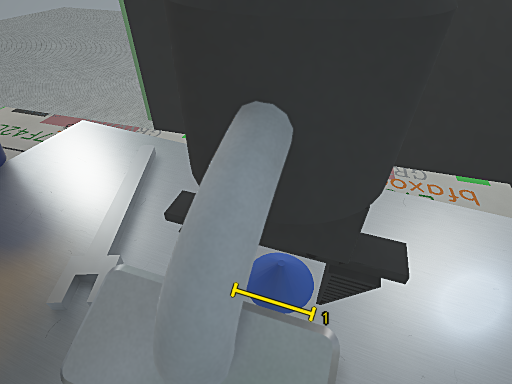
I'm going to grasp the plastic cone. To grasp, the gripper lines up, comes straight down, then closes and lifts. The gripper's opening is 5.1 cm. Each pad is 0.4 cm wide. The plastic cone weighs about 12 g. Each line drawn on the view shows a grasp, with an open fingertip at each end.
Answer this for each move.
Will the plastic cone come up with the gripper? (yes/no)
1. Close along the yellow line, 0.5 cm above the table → no
